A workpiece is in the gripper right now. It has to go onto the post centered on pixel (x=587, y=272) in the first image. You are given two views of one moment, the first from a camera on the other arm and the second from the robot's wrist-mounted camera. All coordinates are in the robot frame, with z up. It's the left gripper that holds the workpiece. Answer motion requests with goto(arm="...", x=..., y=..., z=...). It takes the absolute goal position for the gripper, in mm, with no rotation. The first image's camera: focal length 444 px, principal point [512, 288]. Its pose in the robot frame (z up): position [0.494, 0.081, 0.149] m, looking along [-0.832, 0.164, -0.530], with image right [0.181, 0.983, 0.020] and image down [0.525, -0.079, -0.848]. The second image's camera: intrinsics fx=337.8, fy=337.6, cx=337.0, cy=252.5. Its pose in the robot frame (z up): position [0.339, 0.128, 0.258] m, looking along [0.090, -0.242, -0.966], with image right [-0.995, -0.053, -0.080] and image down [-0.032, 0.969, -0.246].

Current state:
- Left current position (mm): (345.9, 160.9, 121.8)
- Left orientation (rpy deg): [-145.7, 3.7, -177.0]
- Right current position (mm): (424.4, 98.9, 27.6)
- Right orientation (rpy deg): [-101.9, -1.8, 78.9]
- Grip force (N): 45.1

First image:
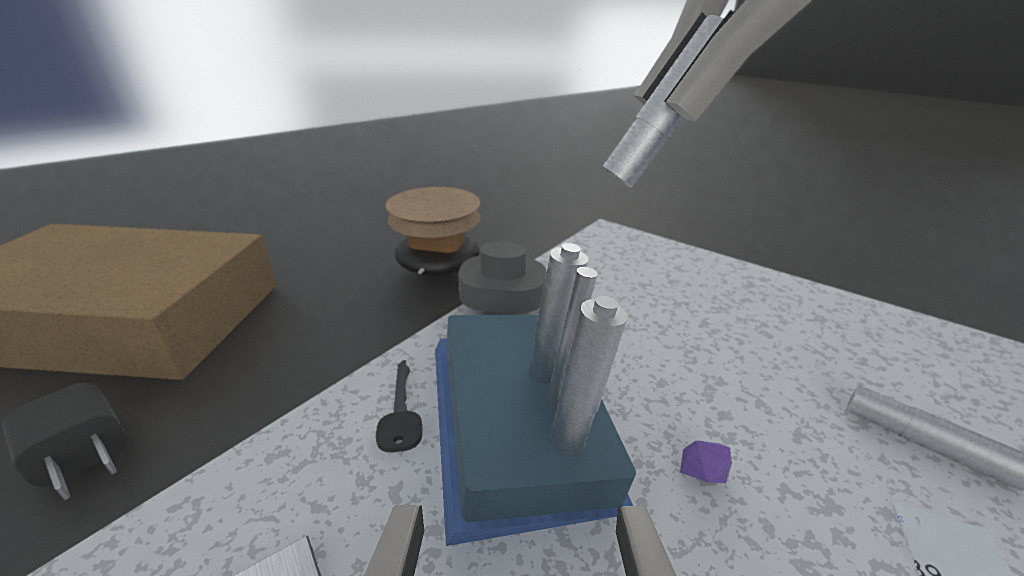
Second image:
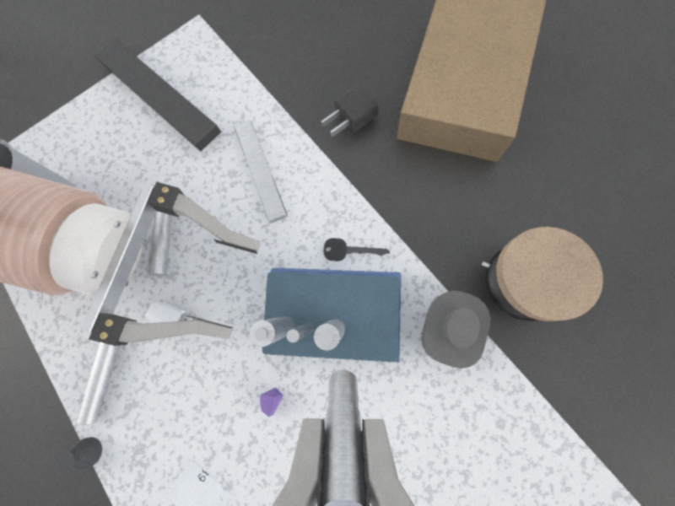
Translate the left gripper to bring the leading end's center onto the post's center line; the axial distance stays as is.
goto(arm="left", x=374.7, y=145.2, z=123.6)
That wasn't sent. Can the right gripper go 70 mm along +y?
goto(arm="right", x=424.4, y=168.9, z=27.6)
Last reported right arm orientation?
[-101.9, -1.8, 78.9]
